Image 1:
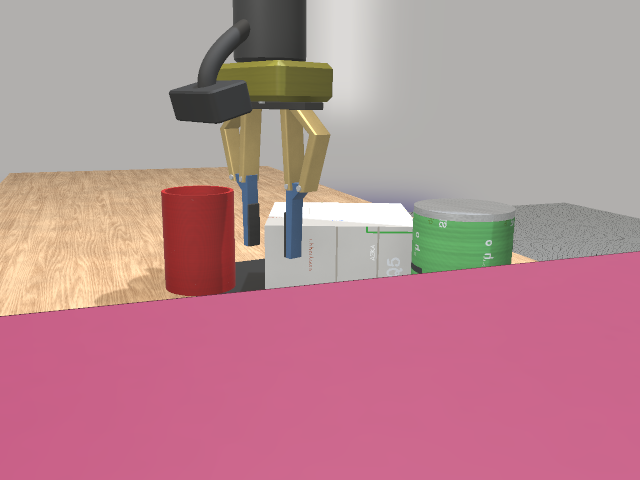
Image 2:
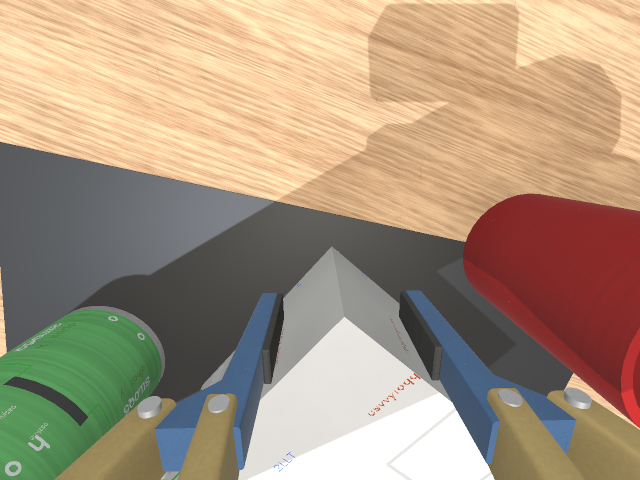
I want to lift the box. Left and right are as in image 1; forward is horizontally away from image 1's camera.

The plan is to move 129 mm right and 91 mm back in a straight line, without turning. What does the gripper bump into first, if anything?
The box
